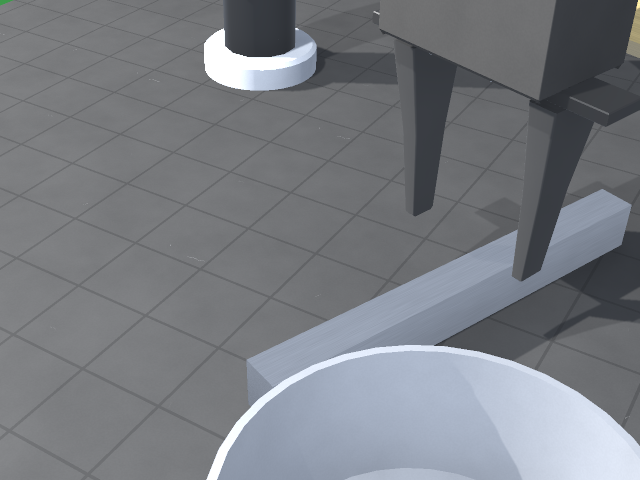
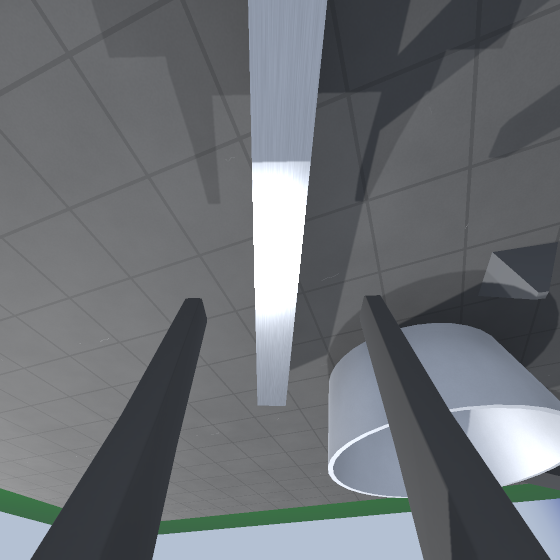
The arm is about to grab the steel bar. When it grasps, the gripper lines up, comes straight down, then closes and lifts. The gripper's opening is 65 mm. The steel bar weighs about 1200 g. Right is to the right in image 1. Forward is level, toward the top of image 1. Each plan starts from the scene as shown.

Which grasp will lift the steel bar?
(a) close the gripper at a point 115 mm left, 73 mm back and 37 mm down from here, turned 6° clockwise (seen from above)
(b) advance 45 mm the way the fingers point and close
(b)

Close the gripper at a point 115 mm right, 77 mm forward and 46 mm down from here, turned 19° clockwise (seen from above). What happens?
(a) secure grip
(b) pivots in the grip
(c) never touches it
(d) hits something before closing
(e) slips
c

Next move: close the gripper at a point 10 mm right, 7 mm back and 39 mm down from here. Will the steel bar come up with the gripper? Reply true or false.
true

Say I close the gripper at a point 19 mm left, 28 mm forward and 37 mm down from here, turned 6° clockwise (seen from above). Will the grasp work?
No

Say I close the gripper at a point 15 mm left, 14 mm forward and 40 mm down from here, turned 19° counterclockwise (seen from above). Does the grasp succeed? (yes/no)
no

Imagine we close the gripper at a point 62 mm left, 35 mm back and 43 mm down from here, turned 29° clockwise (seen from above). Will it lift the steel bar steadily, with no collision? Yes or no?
No

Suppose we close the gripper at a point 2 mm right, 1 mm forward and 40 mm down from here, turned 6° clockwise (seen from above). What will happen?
It's held firmly, and lifts cleanly.

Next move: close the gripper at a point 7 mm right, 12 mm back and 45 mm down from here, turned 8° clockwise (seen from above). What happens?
It's held firmly, and lifts cleanly.

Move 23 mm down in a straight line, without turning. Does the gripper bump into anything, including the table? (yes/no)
no

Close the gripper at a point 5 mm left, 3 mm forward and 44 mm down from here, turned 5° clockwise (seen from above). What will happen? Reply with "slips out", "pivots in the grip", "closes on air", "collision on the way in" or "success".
success

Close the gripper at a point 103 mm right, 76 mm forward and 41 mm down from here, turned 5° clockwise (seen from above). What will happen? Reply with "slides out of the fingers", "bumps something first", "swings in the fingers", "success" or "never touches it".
swings in the fingers

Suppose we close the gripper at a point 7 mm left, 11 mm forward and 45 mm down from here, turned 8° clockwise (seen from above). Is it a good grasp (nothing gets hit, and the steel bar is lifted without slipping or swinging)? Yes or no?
Yes
